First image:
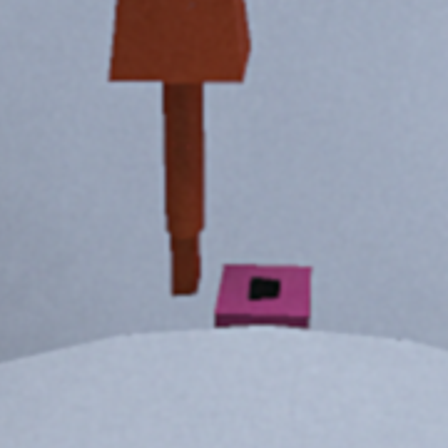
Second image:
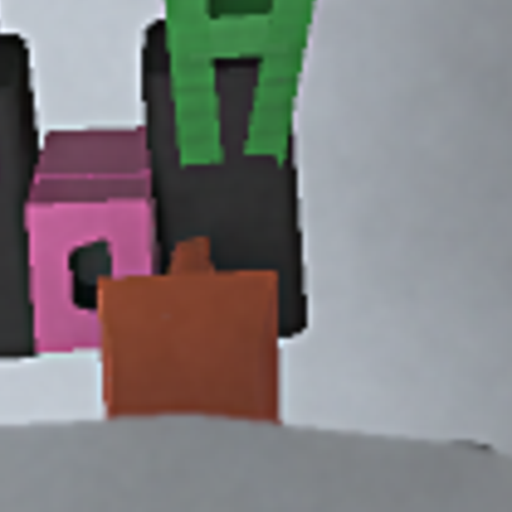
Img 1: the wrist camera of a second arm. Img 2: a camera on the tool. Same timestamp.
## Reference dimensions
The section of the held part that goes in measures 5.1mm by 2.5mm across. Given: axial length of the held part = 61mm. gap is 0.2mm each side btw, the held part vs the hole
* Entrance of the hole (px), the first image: (264, 288)
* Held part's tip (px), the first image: (186, 286)
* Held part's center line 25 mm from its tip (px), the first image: (181, 26)
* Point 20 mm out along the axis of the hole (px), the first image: (267, 83)
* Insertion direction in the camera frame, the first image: [0.02, 0.91, 0.42]
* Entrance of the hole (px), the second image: (91, 277)
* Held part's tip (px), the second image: (192, 268)
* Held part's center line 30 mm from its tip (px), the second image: (189, 405)
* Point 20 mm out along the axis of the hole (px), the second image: (76, 363)
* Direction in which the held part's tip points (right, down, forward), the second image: [0.07, -0.35, 0.94]
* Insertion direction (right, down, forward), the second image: [0.07, -0.35, 0.94]
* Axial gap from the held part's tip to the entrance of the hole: 0.2 mm
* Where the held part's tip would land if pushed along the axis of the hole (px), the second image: (192, 268)
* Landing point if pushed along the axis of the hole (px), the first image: (186, 287)
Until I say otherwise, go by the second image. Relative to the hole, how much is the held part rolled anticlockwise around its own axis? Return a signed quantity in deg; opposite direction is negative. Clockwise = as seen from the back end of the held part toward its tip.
0.0
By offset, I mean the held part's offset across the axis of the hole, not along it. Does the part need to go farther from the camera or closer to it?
Farther from the camera, by 1.4 mm.
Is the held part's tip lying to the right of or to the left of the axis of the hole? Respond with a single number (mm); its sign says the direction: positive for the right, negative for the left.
7.3
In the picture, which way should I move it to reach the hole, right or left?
left
